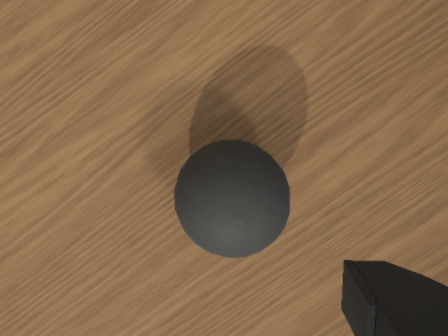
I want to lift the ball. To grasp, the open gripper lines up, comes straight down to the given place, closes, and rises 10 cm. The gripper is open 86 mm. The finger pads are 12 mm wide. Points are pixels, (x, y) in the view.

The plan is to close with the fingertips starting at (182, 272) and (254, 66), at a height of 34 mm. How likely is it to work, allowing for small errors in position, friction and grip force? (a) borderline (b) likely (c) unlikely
a
